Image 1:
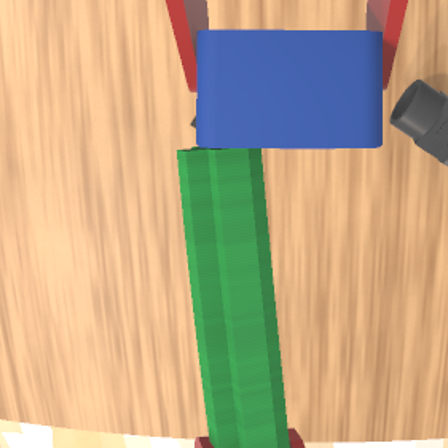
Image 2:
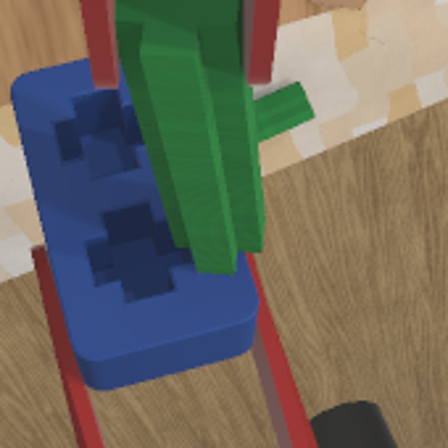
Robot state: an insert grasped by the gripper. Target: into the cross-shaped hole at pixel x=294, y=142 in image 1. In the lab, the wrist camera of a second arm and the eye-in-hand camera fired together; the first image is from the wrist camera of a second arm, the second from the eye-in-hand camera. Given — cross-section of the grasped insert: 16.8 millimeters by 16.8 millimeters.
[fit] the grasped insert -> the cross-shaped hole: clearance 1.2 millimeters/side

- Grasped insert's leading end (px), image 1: [218, 146]
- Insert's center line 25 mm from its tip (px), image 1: [229, 260]
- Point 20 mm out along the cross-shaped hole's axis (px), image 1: [293, 233]
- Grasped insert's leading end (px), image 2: [220, 232]
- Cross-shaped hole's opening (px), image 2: [137, 249]
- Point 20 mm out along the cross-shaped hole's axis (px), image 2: [132, 208]
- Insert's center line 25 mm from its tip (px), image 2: [210, 181]
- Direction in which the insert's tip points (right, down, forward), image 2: [0.09, 0.51, 0.85]
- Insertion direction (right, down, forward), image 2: [0.00, 0.53, 0.85]
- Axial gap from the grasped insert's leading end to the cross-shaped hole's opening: 1 mm
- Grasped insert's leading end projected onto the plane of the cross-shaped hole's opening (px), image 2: [220, 234]
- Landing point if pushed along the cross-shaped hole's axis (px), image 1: [218, 142]
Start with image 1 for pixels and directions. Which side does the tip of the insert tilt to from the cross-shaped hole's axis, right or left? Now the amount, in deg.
Left, 5°
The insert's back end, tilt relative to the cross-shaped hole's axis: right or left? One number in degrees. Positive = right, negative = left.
+5
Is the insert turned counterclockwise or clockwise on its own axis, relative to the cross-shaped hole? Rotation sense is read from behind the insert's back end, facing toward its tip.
Clockwise
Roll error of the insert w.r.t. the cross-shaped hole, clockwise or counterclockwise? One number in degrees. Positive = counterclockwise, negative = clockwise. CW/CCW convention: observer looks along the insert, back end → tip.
-22
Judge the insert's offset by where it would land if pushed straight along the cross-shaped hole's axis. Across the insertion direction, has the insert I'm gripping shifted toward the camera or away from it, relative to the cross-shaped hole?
It has shifted toward the camera.
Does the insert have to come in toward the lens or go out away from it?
out
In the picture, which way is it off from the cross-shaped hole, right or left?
left
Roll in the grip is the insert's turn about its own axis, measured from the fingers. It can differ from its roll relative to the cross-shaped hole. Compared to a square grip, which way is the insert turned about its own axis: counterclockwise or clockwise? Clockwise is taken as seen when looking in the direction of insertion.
Clockwise
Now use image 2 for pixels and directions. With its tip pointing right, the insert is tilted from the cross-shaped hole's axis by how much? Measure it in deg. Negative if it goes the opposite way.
+5
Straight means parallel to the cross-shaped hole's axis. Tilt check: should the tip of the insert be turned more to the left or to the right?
left
